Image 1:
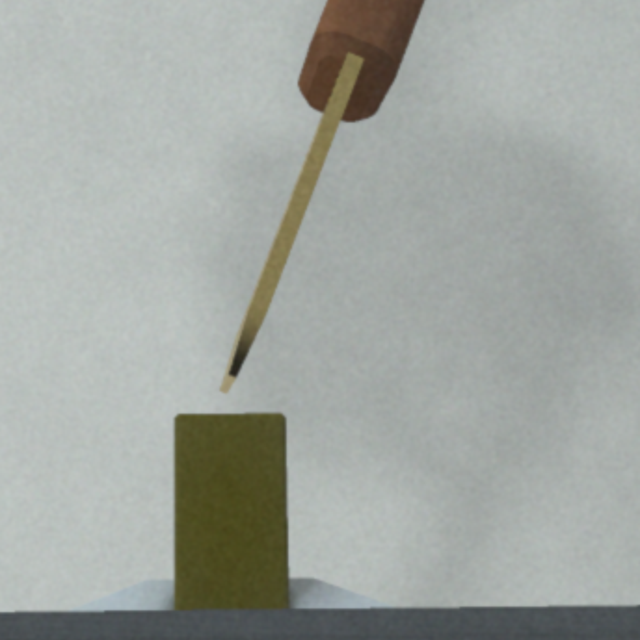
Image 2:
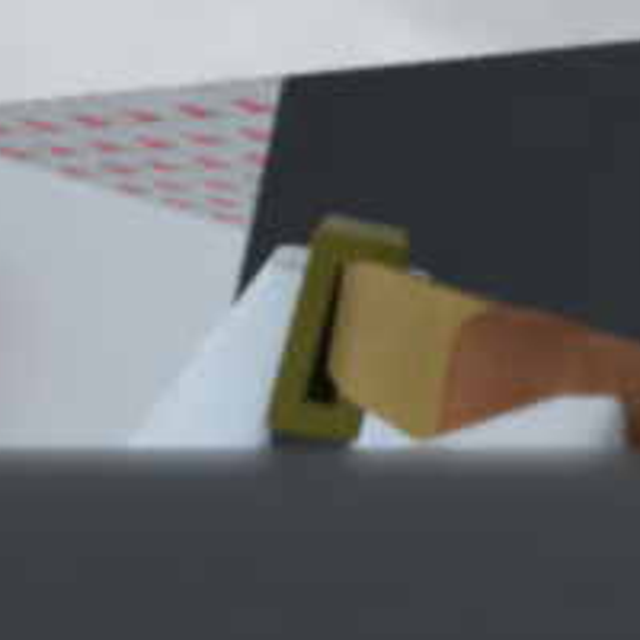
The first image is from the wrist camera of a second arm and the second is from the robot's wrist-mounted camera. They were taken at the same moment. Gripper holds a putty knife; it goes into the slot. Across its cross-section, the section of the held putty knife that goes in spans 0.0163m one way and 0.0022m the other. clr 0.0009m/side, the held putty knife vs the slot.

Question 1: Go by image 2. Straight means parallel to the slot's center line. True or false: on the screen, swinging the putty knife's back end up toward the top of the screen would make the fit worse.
False

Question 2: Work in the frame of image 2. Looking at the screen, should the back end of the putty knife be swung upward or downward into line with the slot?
upward

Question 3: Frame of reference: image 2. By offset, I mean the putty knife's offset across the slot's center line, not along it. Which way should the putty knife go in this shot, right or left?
It should go left.

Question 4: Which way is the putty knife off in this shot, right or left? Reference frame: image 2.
It's off to the right.

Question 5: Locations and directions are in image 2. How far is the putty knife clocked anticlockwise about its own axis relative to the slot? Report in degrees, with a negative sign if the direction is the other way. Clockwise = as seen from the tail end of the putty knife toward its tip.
4.9

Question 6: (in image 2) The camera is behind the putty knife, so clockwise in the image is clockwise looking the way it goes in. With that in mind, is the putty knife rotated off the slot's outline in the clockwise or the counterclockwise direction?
It's rotated off in the counterclockwise direction.

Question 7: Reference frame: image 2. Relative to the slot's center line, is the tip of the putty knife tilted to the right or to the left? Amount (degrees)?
21.2° left

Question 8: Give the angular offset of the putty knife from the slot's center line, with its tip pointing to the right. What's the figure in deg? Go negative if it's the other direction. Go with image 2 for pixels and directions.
-21.2

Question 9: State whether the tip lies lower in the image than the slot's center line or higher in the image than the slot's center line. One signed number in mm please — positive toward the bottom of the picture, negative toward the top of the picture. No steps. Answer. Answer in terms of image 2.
-3.0

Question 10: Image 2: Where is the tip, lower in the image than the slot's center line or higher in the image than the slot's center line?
Higher

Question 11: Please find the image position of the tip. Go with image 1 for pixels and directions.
[227, 385]

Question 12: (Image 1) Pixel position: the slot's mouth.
[228, 425]

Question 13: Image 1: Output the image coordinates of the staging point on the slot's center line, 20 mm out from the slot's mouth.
[227, 268]

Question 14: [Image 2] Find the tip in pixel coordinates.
[340, 318]

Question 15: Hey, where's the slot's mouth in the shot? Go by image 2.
[337, 335]

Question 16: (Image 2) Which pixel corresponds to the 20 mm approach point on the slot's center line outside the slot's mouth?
[329, 362]

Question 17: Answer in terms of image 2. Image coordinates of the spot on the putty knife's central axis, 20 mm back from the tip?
[400, 346]

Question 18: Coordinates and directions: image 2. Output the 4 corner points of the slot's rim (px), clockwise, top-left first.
[339, 264], [370, 270], [334, 407], [303, 401]

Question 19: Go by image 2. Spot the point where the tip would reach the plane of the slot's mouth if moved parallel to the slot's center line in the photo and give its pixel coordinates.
[342, 312]

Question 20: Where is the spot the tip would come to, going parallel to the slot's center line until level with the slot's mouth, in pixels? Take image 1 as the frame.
[227, 427]
